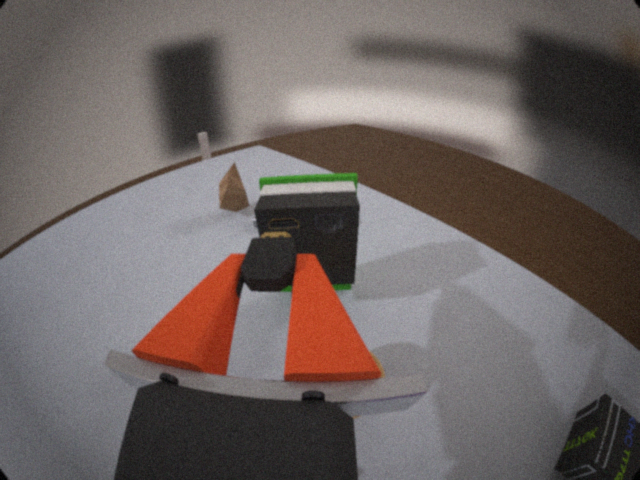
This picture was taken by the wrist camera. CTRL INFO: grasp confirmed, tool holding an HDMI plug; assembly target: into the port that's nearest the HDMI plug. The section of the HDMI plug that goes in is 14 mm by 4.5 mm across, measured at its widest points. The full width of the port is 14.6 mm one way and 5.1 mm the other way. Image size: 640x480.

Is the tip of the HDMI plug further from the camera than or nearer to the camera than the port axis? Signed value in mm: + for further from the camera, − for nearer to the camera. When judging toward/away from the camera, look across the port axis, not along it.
0.0
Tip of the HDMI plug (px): (276, 236)
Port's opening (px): (283, 223)
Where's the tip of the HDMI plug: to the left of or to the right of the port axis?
Left
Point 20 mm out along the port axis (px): (278, 248)
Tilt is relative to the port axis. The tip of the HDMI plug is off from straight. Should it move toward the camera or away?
toward
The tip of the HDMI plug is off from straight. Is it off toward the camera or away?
away
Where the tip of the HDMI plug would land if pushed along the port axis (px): (279, 222)
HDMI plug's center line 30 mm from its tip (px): (266, 276)
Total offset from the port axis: 2.2 mm
